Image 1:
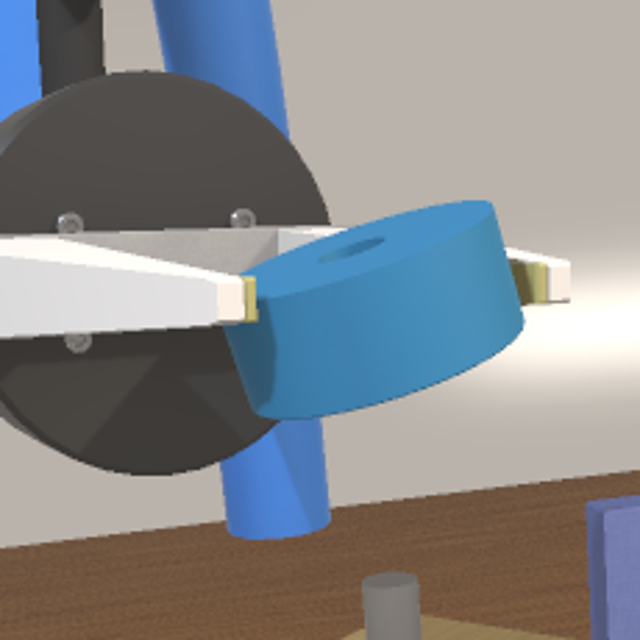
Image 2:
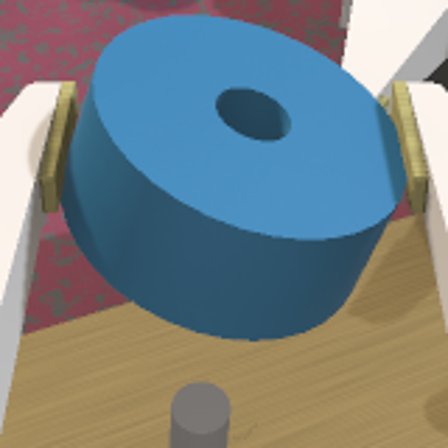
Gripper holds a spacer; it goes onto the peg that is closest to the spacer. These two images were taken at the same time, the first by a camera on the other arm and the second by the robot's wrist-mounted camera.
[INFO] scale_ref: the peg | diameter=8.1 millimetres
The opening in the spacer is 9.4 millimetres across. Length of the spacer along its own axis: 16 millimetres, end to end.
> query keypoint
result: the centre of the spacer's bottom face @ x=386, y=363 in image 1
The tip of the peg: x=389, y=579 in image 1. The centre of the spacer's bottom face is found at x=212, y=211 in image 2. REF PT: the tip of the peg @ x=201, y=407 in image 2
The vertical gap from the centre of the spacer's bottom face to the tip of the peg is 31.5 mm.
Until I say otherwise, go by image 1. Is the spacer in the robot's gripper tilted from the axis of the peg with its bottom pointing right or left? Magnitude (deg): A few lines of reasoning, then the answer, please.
Bottom at x=386, y=363
10 mm back along its center line: x=364, y=293
If it were straight, that would be at x=380, y=288
The difference has a component of 16.5 px left
At about 7.5 px/mm, that's 16.5 / 7.5 = 2.2 mm
Its rear end leans asin(2.2 / 10) = 13° that way, so its bottom points right
Answer: right, 13°
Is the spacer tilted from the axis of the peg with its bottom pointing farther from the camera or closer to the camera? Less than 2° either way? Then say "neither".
farther
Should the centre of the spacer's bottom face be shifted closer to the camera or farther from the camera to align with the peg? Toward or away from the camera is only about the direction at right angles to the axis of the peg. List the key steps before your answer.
Image 1: bottom at x=386, y=363, peg at x=389, y=579
Image 2: bottom at x=212, y=211, peg at x=201, y=407
Let g be the gap along the axis, d the offset away from image 1's camera, and s the offset to the right in image 1
s ≈ 1.9 mm
In image 1 it looks 29.3 mm out along the axis: 0.96 g + 0.28 d = 29.3
In image 2 it looks 22.2 mm out along the axis: 0.61 g - 0.72 d + 0.34 s = 22.2
Solving: g = 31.5 mm, d = -3.3 mm
Answer: farther
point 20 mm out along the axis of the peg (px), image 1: x=378, y=443
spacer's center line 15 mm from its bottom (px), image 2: x=251, y=120
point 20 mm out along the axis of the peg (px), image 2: x=208, y=301
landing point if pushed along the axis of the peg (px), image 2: x=200, y=382
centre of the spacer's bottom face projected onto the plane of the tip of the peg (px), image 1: x=403, y=585
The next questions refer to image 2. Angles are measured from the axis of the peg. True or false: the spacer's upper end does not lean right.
false
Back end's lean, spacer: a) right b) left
a
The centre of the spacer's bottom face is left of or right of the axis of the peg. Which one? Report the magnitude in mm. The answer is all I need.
left, 0.3 mm
